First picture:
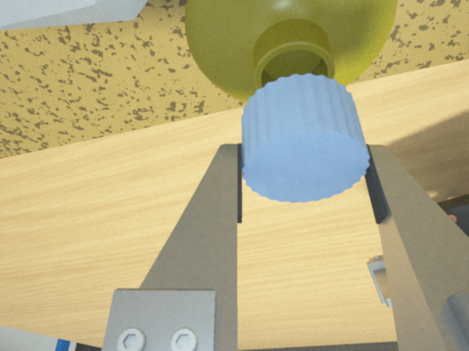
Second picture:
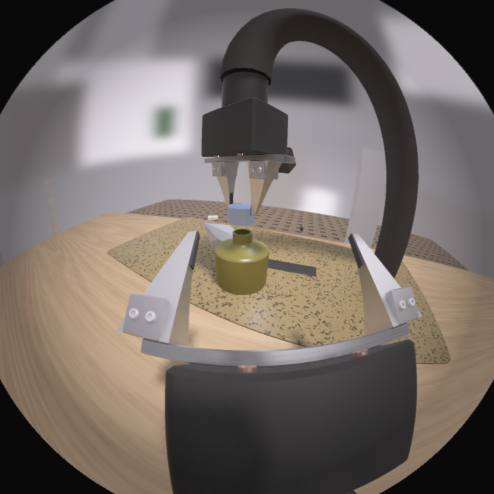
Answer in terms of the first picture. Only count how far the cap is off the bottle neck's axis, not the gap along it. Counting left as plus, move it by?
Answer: -0.7 mm
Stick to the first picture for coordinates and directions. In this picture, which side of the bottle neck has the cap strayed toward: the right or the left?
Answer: It has strayed toward the left.
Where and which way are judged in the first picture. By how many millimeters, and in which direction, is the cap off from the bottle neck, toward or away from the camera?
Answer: 3.0 mm away from the camera
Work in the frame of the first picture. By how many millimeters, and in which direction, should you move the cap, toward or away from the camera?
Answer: 3.0 mm toward the camera
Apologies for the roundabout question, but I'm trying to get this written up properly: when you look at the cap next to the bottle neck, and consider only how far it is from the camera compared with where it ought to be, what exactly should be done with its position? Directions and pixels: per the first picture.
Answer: Move it closer to the camera
